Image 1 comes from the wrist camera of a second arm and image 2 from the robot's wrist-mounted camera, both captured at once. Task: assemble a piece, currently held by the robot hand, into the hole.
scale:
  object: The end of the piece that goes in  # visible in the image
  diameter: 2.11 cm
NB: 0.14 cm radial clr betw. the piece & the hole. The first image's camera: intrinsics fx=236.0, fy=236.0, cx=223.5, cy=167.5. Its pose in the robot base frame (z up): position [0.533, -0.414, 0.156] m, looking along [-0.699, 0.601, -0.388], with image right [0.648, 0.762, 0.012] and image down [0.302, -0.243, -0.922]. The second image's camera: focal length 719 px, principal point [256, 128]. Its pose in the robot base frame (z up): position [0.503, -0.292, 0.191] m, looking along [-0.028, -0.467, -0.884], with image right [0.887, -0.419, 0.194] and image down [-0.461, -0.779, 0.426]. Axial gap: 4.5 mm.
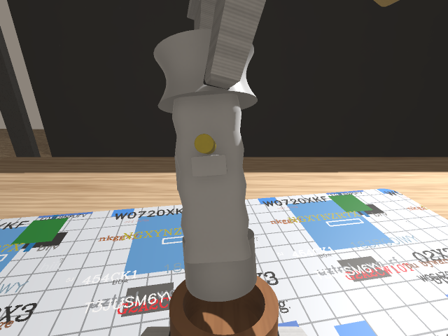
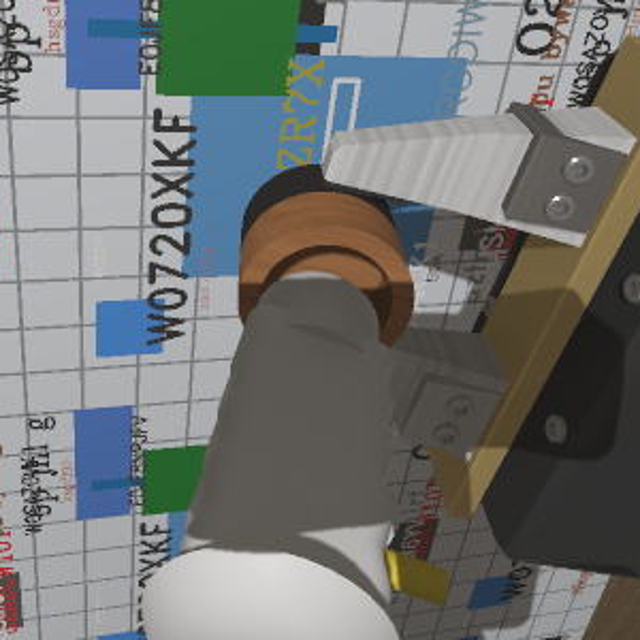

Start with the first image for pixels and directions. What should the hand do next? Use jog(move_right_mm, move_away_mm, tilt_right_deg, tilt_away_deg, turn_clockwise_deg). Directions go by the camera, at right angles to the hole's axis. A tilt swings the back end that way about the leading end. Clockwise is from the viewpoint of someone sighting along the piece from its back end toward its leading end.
jog(0.7, -1.7, 4, -9, 0)
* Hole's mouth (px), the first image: [223, 299]
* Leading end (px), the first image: [221, 281]
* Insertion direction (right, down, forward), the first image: [0.00, 0.98, 0.18]
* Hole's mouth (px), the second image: [325, 302]
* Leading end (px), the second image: [316, 319]
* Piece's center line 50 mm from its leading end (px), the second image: [270, 614]
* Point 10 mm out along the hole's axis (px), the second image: [330, 339]
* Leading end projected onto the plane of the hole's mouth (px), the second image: [315, 302]
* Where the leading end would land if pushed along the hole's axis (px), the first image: [221, 295]

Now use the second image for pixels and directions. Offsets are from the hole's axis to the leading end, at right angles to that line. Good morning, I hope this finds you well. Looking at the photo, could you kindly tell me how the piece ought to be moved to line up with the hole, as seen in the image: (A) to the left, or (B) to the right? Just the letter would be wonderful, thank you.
B
